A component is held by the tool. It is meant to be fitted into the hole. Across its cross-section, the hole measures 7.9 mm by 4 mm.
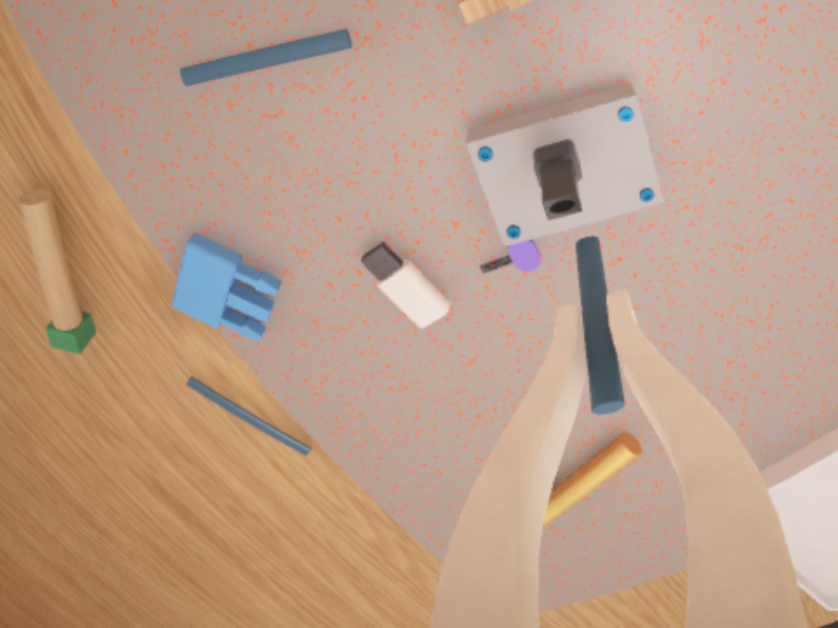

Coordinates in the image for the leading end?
(587, 241)

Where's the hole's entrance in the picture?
(562, 207)

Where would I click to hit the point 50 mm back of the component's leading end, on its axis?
(600, 349)

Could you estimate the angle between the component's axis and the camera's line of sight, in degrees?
31°

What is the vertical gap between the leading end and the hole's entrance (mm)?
11.5 mm

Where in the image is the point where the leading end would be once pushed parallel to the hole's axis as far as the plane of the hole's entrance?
(583, 222)

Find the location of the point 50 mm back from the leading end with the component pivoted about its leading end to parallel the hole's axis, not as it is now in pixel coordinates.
(605, 350)

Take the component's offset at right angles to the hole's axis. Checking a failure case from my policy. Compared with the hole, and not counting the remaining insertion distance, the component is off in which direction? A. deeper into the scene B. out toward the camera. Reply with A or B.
A

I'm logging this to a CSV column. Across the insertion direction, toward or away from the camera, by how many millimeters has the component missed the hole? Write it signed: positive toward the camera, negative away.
-6.5

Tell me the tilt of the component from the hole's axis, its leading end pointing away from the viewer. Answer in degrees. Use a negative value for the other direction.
0

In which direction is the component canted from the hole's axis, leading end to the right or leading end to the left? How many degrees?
right, 1°
